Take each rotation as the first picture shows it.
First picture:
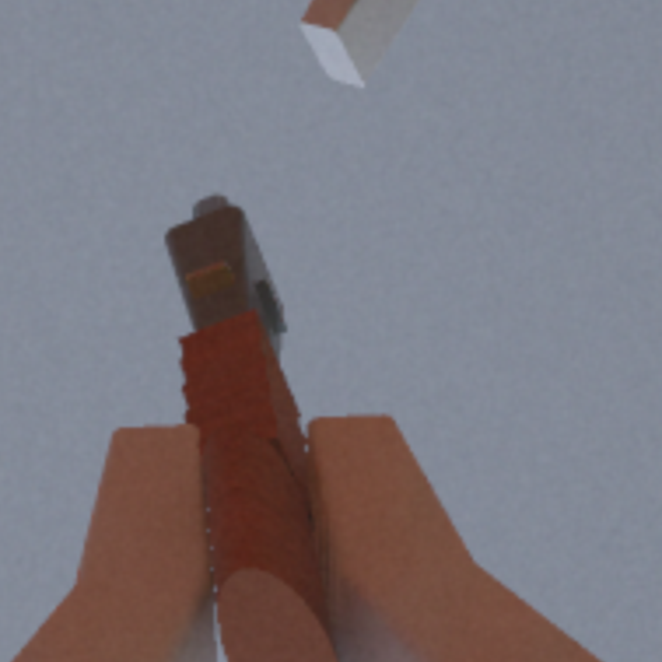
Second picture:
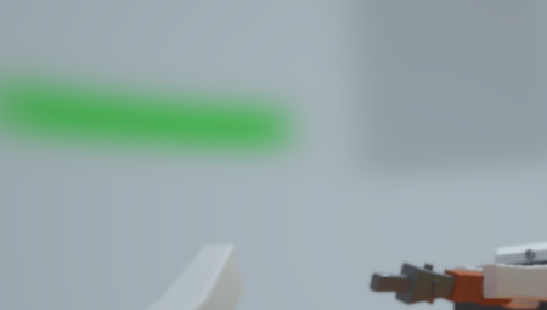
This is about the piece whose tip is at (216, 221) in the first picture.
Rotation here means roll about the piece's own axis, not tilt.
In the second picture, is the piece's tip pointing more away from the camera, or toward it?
Toward
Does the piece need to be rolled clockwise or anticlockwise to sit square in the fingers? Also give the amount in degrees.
Clockwise, 19.8°
